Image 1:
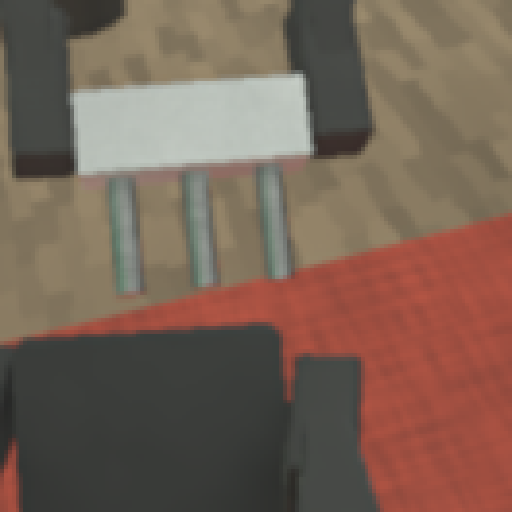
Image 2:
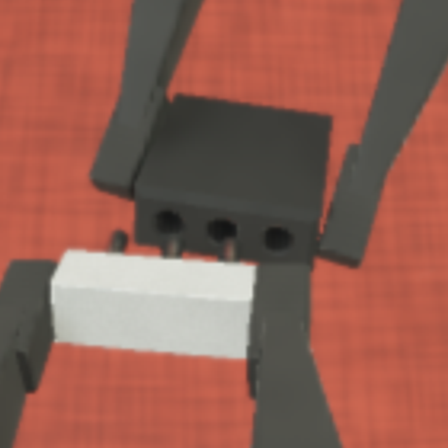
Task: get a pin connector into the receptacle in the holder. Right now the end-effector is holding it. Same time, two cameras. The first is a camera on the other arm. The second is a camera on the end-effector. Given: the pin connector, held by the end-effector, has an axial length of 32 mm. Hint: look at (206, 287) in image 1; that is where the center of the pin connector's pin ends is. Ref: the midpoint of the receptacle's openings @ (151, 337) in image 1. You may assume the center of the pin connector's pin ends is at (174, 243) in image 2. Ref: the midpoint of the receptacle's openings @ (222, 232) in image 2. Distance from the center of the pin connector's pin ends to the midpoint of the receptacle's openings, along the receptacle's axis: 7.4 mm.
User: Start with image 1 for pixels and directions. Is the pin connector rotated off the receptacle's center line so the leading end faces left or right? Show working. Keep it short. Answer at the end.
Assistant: Leading end at (206, 287)
30 mm back along its center line: (187, 105)
If it were straight, that would be at (194, 112)
The difference has a component of 7.1 px left
At about 6.03 px/mm, that's 7.1 / 6.03 = 1.2 mm
Its rear end leans asin(1.2 / 30) = 2° that way, so its leading end points right
=> Right
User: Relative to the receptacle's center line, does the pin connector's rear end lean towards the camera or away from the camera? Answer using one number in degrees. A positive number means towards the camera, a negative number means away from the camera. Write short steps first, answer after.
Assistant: Leading end at (206, 287)
30 mm back along its center line: (187, 105)
If it were straight, that would be at (194, 112)
The difference has a component of 9.4 px towards the camera
At about 2.31 px/mm, that's 9.4 / 2.31 = 4.1 mm
Its rear end leans asin(4.1 / 30) = 8° that way, so its leading end points away from the camera
=> +8
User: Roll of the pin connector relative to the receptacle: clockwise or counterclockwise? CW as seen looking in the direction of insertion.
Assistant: Counterclockwise
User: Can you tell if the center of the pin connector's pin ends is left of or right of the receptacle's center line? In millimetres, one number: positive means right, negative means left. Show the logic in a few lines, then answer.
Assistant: Leading end at (206, 287), receptacle at (151, 337)
Gap along the axis ≈ 7.4 mm
Pushed straight in, it lands at (209, 332)
Its miss has a component of 58.0 px right
Scale that way ≈ 6.33 px/mm
Offset = 58.0 / 6.33 = 9.2 mm
=> +9.2
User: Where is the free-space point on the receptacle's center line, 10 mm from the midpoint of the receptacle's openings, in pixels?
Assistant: (147, 276)
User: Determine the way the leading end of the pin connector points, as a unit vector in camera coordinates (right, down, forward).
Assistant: [0.12, 0.98, -0.18]
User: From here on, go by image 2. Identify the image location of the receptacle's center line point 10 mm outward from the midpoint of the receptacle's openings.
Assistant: (215, 259)
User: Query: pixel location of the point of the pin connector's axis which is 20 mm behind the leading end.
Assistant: (159, 290)
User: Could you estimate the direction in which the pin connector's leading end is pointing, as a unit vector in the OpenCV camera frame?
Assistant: [0.02, -0.36, 0.93]
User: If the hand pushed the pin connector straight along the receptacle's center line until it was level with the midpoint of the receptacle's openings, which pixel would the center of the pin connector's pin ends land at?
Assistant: (180, 224)
